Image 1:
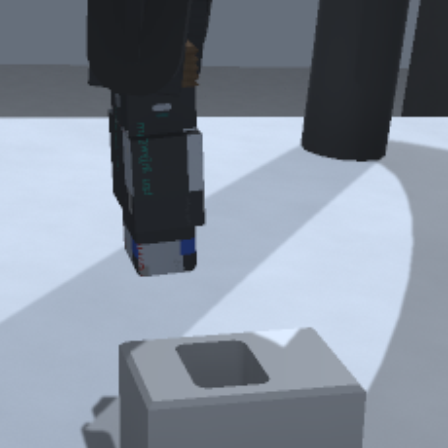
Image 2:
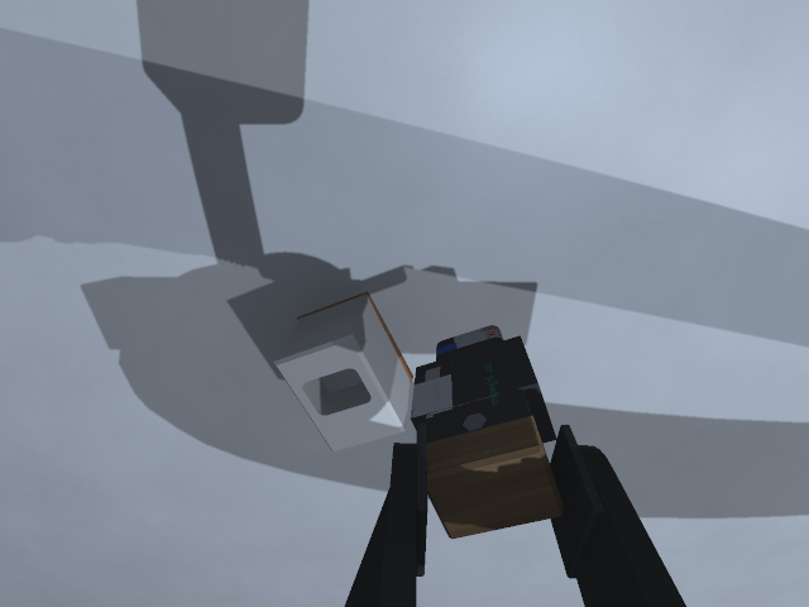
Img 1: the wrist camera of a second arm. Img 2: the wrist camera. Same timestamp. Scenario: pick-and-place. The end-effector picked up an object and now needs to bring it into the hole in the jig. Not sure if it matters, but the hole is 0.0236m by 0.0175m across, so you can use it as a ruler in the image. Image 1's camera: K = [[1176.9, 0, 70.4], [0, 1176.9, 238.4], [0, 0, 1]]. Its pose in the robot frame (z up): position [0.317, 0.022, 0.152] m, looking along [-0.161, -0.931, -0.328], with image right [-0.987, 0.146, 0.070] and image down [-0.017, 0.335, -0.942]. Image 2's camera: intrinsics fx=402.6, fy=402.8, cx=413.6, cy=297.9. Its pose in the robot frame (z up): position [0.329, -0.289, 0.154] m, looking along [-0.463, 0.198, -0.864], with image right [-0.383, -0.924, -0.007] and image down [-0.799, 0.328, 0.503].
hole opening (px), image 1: (221, 363)
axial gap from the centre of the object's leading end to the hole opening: 4.9 mm
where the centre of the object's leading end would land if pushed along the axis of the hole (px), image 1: (159, 276)
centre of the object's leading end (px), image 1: (159, 259)
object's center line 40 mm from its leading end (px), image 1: (152, 118)
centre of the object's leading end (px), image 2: (473, 351)

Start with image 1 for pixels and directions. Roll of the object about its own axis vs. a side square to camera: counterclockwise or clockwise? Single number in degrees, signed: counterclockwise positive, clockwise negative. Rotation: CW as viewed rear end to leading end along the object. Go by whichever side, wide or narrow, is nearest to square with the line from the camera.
11

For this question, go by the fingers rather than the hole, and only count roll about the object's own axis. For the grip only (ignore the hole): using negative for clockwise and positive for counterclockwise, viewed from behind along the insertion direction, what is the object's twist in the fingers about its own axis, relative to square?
22°

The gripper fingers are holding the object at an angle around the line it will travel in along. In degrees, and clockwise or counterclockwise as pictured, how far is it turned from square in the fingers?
22 degrees, counterclockwise
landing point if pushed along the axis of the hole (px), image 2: (471, 344)

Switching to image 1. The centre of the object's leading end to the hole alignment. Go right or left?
right

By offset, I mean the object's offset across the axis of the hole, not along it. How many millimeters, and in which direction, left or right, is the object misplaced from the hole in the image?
15.9 mm, left
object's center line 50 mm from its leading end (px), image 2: (487, 460)

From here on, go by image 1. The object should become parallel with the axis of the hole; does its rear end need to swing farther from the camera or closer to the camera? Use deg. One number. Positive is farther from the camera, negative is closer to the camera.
1

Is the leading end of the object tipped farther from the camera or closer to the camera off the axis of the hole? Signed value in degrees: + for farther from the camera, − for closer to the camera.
1
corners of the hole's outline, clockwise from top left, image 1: (172, 344), (243, 339), (273, 383), (196, 389)
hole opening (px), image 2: (336, 392)

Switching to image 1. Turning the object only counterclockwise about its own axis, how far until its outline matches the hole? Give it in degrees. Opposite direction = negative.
1
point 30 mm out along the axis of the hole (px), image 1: (225, 242)

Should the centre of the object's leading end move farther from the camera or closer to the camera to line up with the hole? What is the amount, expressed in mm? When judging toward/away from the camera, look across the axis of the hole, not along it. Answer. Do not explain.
closer, 53.7 mm
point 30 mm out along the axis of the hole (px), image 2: (317, 452)

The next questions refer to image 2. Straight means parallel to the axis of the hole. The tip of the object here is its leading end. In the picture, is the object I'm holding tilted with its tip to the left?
No

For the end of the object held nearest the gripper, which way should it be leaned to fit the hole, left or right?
right
